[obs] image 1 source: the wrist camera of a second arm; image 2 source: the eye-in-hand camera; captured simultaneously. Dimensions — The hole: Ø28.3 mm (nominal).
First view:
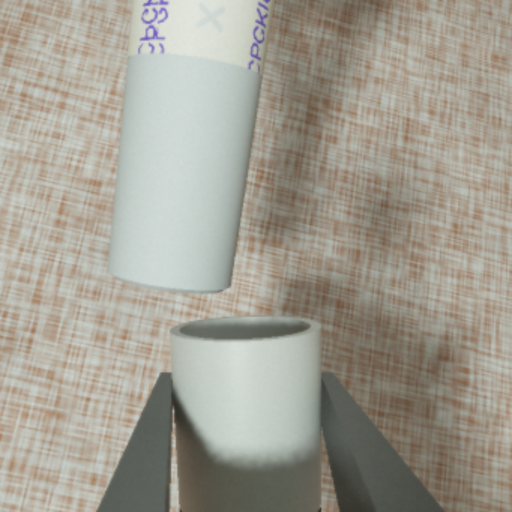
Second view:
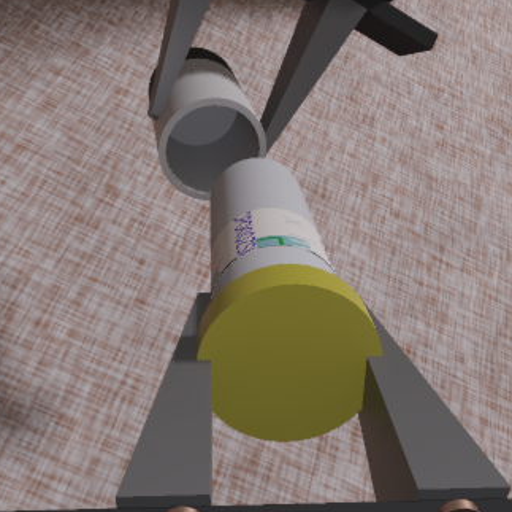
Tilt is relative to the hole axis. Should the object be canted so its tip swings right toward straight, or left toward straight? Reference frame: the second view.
Left
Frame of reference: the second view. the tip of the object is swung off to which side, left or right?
right
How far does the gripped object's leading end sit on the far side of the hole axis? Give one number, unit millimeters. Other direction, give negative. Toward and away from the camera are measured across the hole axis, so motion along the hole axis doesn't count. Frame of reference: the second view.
15.6
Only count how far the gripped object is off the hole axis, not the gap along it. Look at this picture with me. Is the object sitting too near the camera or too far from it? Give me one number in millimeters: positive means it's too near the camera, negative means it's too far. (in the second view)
-15.6 mm
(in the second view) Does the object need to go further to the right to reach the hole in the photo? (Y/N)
N
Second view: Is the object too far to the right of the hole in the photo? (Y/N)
Y
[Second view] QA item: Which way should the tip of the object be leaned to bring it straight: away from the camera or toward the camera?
The tip should be leaned 10° toward the camera.
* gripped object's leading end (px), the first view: [169, 281]
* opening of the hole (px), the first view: [244, 327]
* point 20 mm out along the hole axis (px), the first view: [241, 232]
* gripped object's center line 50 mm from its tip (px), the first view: [199, 33]
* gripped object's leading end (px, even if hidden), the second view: [255, 202]
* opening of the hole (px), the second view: [213, 151]
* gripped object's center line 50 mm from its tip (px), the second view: [270, 274]
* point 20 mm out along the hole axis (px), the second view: [223, 180]
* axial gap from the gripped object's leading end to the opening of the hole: 10.0 mm
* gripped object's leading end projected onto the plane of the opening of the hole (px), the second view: [249, 187]
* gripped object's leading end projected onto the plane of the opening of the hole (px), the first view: [171, 326]
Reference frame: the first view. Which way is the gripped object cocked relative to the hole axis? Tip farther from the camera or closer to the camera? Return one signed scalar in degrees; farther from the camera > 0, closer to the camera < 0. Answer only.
4
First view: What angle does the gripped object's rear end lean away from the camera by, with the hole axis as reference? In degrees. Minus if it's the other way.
-4
